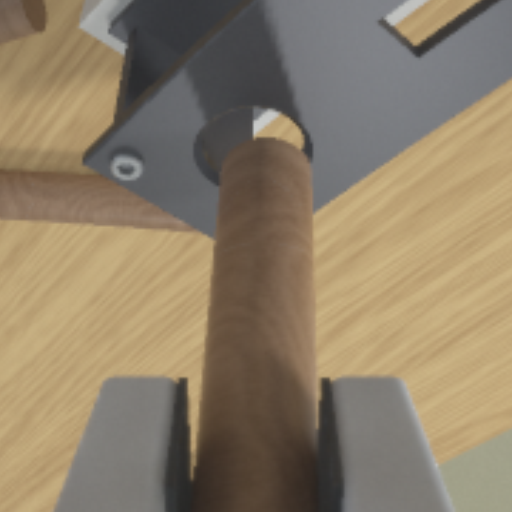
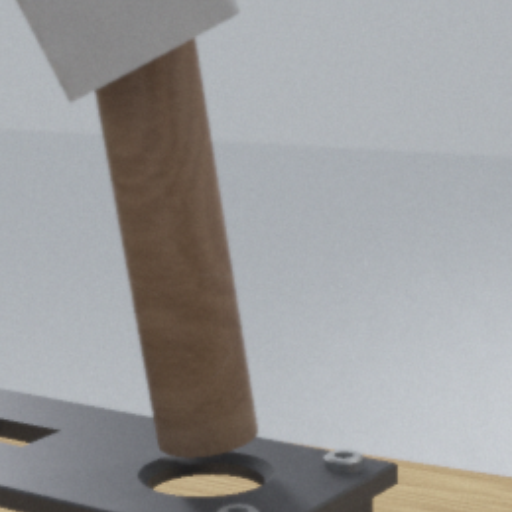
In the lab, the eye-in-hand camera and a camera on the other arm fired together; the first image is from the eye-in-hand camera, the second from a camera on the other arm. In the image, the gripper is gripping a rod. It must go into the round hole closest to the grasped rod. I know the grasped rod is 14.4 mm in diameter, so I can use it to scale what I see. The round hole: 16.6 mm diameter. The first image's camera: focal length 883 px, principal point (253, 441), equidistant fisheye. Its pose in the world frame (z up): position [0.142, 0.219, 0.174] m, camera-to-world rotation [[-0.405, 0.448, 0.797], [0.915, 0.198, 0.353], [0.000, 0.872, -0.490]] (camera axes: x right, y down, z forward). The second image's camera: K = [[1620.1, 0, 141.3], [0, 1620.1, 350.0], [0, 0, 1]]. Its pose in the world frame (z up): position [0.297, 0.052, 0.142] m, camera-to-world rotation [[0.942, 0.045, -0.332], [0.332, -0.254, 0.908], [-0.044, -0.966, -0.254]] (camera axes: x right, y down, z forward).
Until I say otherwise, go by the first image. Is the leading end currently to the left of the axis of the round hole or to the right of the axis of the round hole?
right
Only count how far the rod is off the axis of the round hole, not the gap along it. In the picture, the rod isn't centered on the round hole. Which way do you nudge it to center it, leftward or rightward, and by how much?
Leftward, 2.1 mm
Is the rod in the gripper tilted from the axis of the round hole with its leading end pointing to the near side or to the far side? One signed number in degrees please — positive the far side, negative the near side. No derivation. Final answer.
7
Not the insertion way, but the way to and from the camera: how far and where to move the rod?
0.7 mm closer to the camera
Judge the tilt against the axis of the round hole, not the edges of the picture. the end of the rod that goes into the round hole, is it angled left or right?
right
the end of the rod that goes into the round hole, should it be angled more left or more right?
left
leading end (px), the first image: (266, 174)
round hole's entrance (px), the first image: (253, 152)
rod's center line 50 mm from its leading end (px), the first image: (257, 425)
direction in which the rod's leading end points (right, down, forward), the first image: [0.03, -0.80, 0.60]
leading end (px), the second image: (208, 437)
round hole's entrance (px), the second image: (206, 472)
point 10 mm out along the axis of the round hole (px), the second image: (203, 404)
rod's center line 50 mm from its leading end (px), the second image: (149, 88)
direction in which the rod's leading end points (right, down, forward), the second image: [0.17, 0.94, 0.29]
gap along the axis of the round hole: 4.5 mm
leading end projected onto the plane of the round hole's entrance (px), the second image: (209, 467)
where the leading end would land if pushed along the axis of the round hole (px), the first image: (266, 155)
